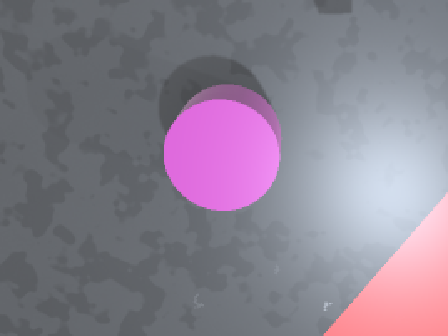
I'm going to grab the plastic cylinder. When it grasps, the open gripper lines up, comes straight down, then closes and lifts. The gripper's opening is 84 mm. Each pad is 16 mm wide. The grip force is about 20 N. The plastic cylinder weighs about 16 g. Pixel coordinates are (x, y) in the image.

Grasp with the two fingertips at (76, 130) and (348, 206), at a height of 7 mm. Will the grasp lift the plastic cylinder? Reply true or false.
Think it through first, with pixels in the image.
Way in: clear.
The fingers overlap it by 14 mm from their tips.
Width at the pads: 31 mm
Once gripped, the pads press on it about 5° from head-on.
Weight: about 16 g
Center of mass: (225, 145), 9 mm horizontally from the middle of where it's gripped
The pads can hold that.
Answer: true
